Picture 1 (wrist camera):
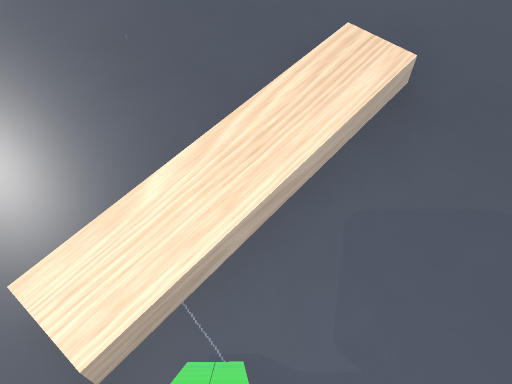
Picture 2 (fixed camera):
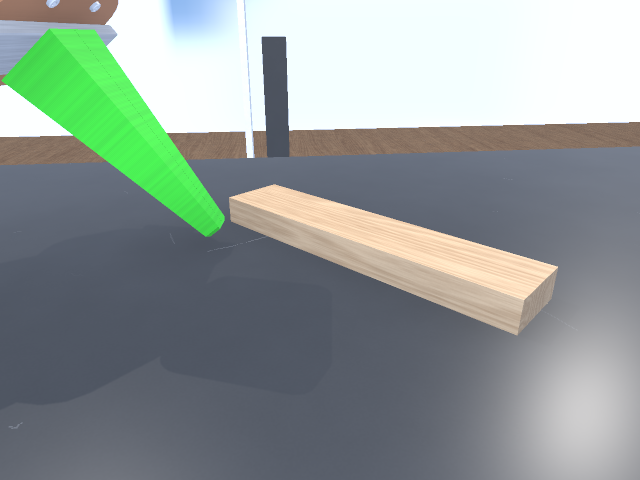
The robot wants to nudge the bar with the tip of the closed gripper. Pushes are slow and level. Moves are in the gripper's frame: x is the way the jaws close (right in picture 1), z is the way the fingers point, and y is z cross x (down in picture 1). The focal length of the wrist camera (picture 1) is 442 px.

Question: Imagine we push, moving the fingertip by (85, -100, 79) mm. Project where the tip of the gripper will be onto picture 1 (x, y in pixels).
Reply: (433, 48)

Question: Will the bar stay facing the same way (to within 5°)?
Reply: Yes.
